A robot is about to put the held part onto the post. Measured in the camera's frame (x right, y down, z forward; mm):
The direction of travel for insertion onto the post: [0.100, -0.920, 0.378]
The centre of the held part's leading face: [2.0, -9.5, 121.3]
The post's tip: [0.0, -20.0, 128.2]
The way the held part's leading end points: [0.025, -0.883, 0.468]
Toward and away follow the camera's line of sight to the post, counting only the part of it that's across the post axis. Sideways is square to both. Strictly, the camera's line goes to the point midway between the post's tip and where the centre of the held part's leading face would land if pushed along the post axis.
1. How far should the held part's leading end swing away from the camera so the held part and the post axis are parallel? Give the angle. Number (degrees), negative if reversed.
-5.8
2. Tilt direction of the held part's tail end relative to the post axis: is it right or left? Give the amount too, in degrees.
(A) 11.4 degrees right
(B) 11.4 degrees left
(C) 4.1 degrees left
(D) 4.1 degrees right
D
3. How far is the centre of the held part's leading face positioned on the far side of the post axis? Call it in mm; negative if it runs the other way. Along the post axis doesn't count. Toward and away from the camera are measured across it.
-3
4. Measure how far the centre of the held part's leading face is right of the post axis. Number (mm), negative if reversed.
3
